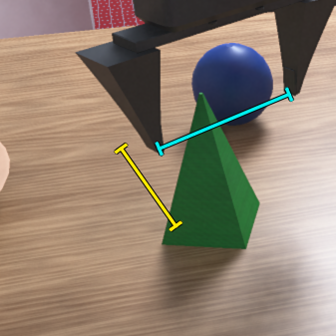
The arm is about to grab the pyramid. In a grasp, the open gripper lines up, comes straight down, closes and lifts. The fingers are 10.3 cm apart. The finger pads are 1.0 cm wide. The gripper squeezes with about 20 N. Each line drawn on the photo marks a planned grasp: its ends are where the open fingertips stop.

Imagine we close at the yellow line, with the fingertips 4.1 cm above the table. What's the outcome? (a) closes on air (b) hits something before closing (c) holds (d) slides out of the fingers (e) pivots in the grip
a
